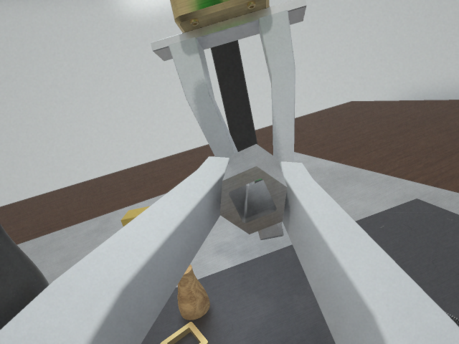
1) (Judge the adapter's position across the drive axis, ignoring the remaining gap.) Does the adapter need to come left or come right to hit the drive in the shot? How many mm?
Right, 6.4 mm
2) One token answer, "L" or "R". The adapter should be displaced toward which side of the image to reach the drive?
R
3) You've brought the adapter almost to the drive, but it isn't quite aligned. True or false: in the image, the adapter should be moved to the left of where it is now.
False
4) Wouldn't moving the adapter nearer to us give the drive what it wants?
No
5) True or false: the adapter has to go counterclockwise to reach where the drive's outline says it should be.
False.
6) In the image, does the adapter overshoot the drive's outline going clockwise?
No.
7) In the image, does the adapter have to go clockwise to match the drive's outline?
Yes.
